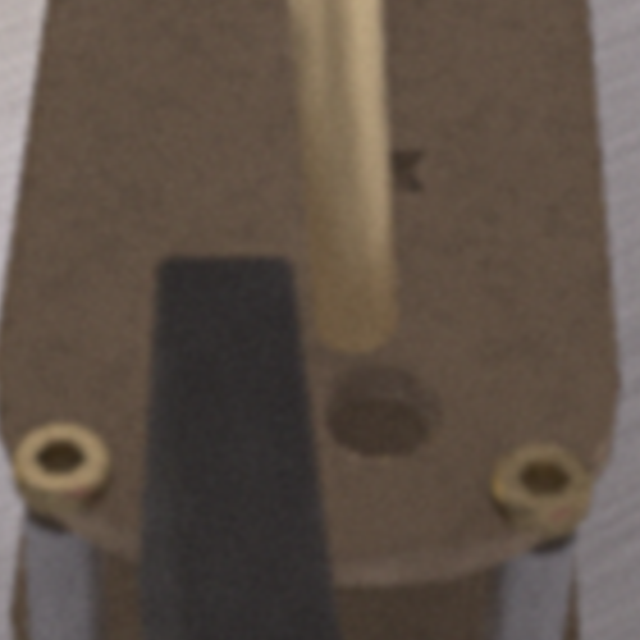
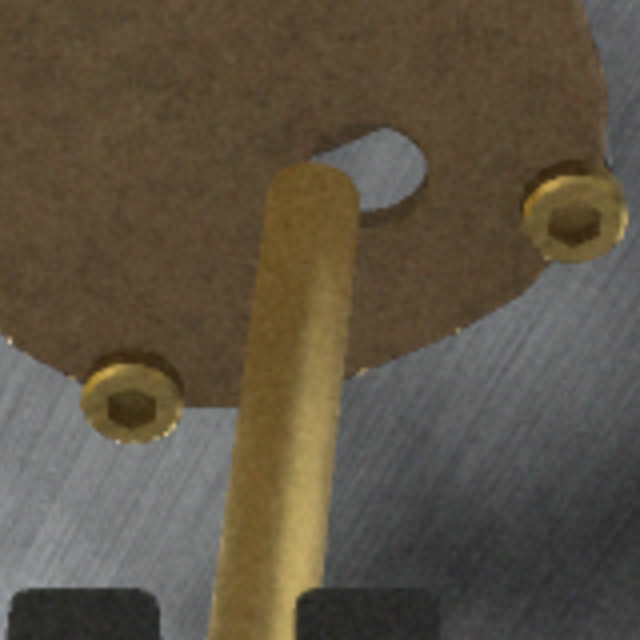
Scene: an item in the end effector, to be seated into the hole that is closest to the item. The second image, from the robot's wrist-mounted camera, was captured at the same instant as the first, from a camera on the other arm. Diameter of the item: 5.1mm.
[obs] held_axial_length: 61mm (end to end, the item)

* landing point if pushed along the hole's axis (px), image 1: (352, 374)
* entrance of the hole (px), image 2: (367, 182)
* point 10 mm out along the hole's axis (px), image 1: (387, 296)
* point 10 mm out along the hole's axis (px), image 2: (368, 287)
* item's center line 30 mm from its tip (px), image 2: (267, 589)
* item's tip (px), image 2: (314, 199)
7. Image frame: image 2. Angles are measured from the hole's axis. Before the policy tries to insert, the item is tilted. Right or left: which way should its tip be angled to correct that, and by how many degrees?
Left, 4 degrees
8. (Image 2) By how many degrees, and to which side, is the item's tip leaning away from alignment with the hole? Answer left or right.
4 degrees, right
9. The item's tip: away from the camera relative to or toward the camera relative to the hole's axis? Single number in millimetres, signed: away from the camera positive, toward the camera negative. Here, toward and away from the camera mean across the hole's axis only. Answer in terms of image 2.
-2.0
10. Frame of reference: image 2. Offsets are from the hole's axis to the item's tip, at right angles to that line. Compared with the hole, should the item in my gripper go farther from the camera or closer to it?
It should go farther from the camera.
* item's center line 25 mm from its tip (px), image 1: (335, 9)
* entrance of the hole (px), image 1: (379, 411)
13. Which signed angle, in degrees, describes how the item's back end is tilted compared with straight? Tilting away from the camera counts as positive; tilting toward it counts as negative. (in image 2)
+4°
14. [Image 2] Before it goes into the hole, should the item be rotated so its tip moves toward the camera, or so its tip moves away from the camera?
It should be rotated so its tip moves away from the camera.
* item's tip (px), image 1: (356, 322)
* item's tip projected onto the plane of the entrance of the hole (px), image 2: (314, 152)
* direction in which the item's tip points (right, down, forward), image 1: [0.10, 0.70, 0.71]
